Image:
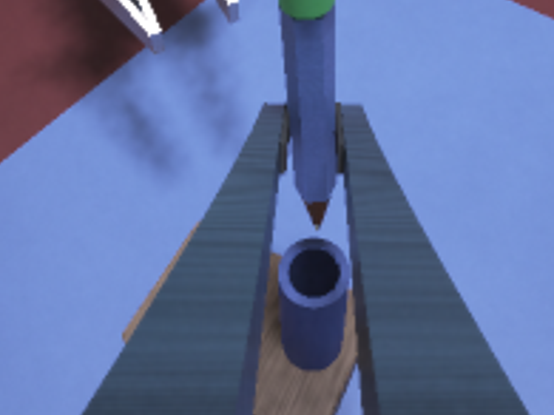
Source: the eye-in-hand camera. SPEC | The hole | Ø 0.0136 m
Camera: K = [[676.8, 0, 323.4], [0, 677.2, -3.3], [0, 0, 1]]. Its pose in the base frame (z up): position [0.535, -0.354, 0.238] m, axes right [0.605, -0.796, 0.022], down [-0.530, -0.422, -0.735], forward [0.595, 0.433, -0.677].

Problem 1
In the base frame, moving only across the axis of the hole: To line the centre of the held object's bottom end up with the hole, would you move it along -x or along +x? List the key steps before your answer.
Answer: Move right ≈ -0.7 mm, along [0.59, -0.81, 0.00]
Move to the far side ≈ -6.2 mm, along [0.81, 0.59, 0.00]
x: -0.7 × 0.59 + -6.2 × 0.81 = -5.4 mm
Answer: -x

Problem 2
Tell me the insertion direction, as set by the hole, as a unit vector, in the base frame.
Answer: [0.00, 0.00, -1.00]

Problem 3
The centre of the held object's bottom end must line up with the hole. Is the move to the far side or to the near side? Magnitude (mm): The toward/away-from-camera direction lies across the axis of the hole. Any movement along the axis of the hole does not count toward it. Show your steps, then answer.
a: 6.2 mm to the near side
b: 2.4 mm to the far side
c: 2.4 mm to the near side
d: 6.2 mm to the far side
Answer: Leading end at (317, 229), hole at (314, 271)
Gap along the axis ≈ 11.2 mm
Pushed straight in, it lands at (317, 249)
Its miss has a component of 21.7 px to the far side
Scale that way ≈ 3.51 px/mm
Offset = 21.7 / 3.51 = 6.2 mm
Answer: a

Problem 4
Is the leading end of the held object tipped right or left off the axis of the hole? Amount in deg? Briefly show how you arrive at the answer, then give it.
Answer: Leading end at (317, 229)
50 mm back along its center line: (312, 115)
If it were straight, that would be at (321, 113)
The difference has a component of 9.1 px left
At about 4.63 px/mm, that's 9.1 / 4.63 = 2.0 mm
Its back end leans asin(2.0 / 50) = 2° that way, so its leading end points right
Answer: Right, 2°

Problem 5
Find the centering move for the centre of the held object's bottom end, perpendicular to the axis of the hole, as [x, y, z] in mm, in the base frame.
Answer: [-5.4, -3.1, 0.0]

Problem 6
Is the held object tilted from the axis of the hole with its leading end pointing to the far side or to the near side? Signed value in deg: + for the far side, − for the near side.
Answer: 1

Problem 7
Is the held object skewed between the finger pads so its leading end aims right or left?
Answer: Right
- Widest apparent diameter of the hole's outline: 50 px
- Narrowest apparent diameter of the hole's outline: 49 px
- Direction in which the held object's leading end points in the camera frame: [0.02, 0.73, 0.69]
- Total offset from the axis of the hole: 6.2 mm
